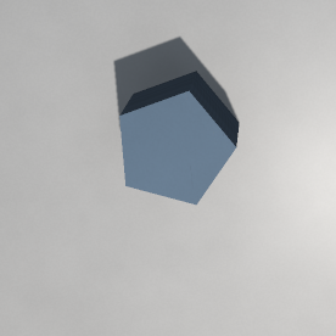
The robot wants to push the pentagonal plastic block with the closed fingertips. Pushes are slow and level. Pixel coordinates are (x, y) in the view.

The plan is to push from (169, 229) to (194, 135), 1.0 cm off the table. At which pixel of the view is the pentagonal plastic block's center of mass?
(177, 136)

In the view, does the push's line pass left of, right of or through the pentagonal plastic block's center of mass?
Right of it

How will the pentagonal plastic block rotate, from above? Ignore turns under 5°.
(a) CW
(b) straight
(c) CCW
c
